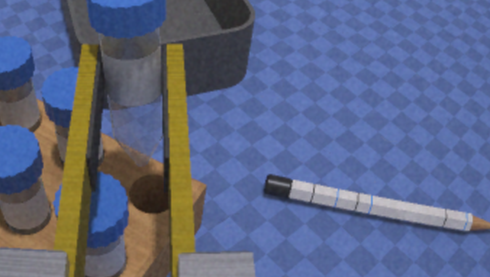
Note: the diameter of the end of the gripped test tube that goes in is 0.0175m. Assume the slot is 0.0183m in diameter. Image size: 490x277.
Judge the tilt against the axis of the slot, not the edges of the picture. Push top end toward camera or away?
toward
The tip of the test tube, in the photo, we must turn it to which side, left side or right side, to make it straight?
left
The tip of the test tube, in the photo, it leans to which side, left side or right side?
right
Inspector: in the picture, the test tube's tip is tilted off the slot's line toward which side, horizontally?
Right
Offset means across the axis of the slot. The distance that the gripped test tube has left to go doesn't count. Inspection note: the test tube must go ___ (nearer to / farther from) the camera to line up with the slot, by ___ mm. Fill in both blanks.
Nearer to, 1.2 mm
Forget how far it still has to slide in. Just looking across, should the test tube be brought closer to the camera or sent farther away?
closer
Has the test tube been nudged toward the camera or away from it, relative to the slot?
Away from it
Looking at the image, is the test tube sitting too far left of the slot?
Yes
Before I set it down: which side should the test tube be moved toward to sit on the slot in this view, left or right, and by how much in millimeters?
Right, 4.0 millimeters
